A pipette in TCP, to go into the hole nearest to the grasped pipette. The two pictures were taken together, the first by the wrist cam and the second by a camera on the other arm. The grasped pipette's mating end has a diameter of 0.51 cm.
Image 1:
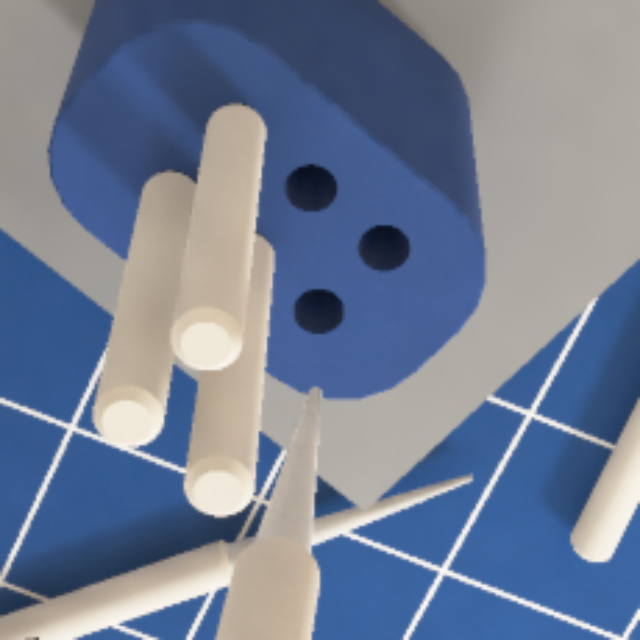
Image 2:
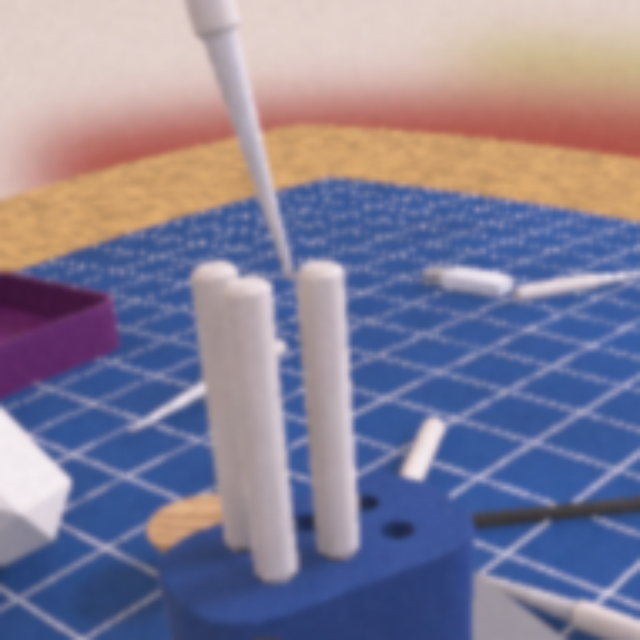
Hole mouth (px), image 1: [311, 188]
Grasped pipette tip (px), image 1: [315, 391]
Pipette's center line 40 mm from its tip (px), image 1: [276, 576]
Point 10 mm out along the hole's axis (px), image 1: [308, 229]
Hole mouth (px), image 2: [305, 522]
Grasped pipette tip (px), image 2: [290, 278]
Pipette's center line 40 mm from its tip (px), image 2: [218, 30]
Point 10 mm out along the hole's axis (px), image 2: [301, 470]
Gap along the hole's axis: 42.8 mm
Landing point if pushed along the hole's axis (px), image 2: [310, 518]
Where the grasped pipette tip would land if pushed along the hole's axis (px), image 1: [324, 190]
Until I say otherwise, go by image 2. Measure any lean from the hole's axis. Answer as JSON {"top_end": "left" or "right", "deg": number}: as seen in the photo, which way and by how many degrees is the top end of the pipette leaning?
{"top_end": "left", "deg": 12}
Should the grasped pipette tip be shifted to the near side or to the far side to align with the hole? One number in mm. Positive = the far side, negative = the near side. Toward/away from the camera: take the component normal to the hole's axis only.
-1.3
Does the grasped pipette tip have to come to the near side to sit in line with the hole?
Yes
